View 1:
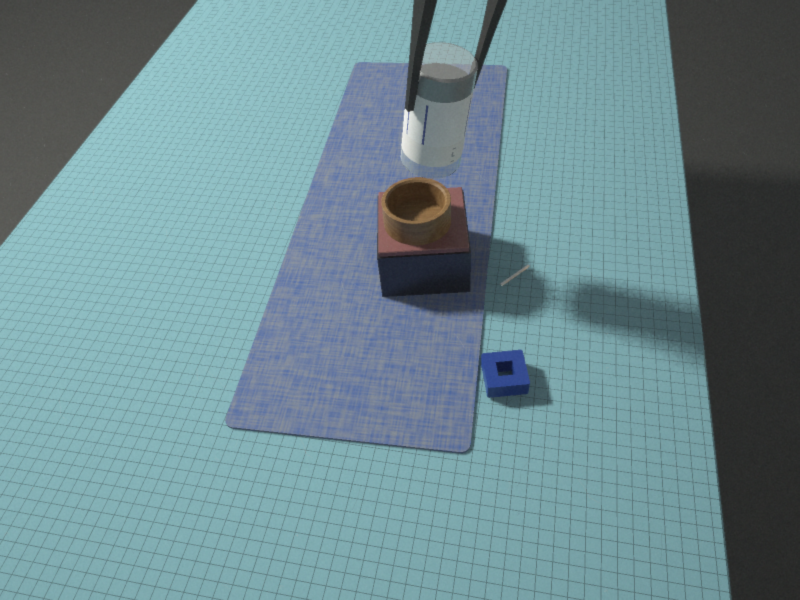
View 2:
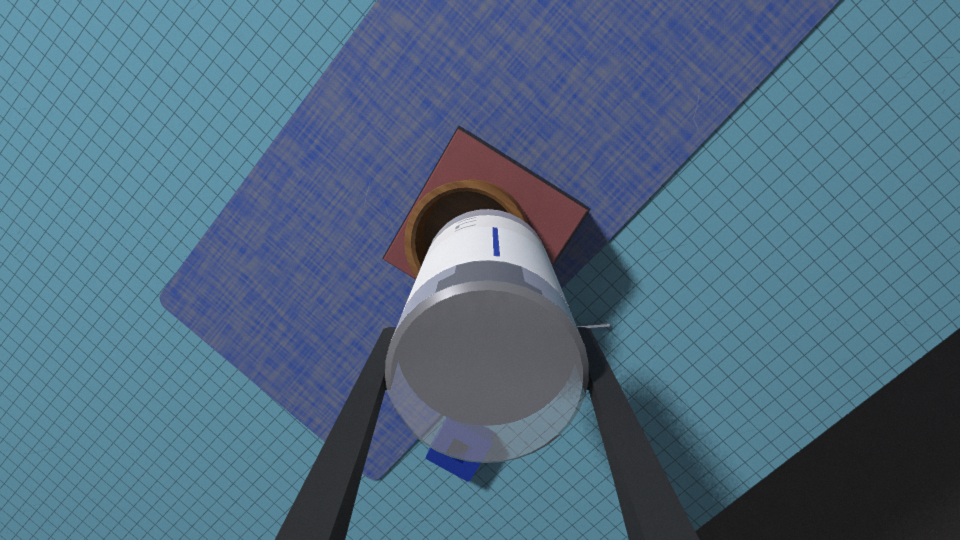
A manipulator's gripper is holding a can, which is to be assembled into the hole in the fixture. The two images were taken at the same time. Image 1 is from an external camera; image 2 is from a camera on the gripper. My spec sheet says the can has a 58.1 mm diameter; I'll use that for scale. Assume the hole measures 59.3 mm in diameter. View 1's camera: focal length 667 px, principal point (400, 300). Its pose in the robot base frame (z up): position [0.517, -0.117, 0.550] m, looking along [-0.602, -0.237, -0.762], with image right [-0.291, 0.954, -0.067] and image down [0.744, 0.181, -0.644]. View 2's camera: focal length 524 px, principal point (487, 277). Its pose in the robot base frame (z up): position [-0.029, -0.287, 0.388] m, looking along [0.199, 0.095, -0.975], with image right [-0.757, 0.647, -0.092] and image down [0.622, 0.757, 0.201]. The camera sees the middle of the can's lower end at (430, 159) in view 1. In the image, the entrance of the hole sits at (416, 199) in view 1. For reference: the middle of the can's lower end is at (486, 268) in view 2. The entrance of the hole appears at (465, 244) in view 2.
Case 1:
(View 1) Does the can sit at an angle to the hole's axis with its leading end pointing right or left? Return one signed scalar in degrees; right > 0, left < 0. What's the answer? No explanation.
-8
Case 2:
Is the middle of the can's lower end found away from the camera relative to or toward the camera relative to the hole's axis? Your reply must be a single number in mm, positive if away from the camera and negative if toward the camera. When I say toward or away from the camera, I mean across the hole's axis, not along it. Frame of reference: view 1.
4.3
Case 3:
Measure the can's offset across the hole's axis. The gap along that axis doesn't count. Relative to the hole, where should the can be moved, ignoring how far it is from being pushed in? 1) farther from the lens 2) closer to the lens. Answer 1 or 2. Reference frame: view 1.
2
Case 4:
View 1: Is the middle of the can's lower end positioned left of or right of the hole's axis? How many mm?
Right, 16.3 mm
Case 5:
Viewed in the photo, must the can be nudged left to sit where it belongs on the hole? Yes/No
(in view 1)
Yes
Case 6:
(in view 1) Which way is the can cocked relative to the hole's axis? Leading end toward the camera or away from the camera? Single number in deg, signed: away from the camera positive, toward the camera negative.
3
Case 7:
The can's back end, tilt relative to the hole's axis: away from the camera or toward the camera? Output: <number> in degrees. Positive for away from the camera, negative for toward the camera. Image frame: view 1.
-3
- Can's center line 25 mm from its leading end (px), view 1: (433, 139)
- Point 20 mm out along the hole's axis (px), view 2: (461, 249)
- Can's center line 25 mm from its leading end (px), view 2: (486, 285)
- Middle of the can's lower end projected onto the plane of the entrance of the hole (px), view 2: (494, 253)
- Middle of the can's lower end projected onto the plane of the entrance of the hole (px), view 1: (431, 195)
